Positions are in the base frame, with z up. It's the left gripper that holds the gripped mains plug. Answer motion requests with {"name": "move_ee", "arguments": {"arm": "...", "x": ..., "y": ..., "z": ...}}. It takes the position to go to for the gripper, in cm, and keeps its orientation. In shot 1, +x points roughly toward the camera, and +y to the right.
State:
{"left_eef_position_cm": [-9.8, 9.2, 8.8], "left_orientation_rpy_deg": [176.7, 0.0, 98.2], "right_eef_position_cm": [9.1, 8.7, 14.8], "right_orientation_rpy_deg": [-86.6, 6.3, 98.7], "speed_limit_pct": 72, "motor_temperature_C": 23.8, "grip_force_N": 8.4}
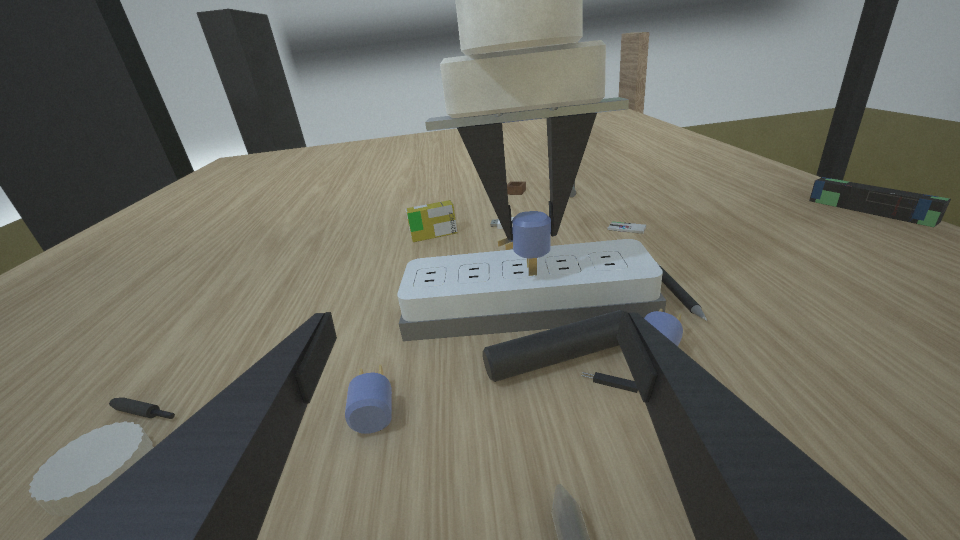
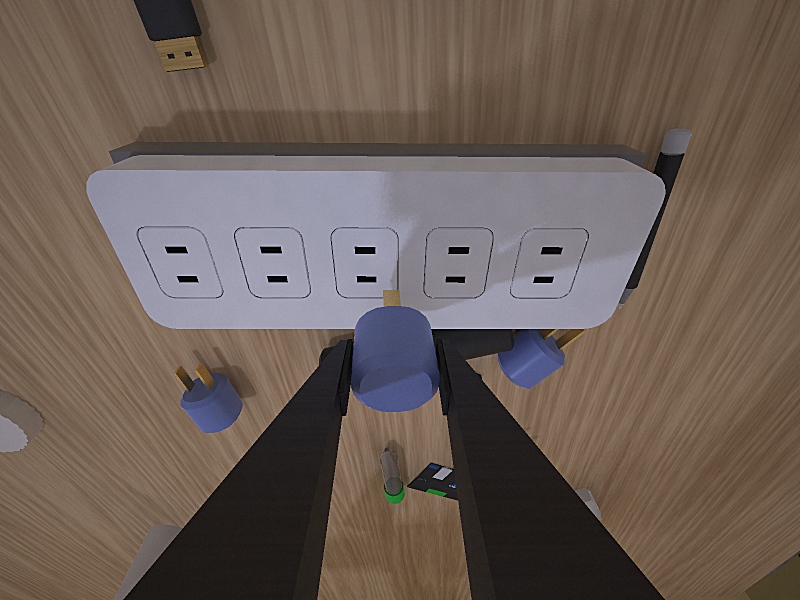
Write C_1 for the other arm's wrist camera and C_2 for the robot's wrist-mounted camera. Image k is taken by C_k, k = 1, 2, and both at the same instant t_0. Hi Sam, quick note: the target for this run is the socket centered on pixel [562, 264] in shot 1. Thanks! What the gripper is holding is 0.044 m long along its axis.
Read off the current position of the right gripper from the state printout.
[9.1, 8.7, 14.8]
